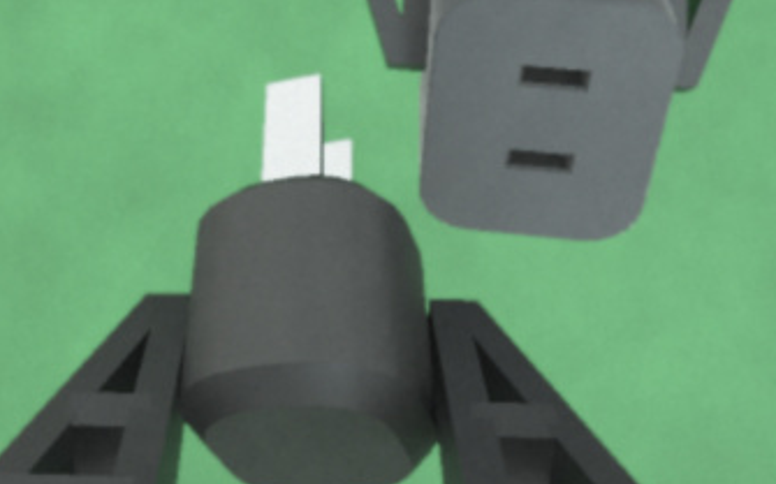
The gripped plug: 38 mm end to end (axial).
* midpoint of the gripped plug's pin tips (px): (312, 114)
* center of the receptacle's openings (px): (546, 121)
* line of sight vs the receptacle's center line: 41°
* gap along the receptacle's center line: 0.17 cm
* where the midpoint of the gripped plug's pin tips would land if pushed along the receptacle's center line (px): (313, 105)
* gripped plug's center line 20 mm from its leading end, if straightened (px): (292, 242)
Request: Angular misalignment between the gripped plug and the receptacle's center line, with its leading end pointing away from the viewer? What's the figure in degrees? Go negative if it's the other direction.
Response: -12
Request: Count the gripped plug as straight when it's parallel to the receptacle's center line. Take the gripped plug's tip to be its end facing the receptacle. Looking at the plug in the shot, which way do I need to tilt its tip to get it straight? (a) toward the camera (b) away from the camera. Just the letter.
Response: b
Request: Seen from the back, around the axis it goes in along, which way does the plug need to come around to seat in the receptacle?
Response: Clockwise
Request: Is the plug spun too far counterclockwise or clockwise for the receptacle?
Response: Counterclockwise
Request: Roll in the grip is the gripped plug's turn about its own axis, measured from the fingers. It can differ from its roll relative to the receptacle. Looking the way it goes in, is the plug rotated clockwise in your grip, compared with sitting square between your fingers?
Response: No
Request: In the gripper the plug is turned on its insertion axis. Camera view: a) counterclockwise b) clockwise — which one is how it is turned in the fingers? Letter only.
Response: a
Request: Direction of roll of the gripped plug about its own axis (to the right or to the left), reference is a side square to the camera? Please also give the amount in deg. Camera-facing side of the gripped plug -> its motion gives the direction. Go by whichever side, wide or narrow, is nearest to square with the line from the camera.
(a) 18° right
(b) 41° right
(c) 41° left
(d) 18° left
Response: d
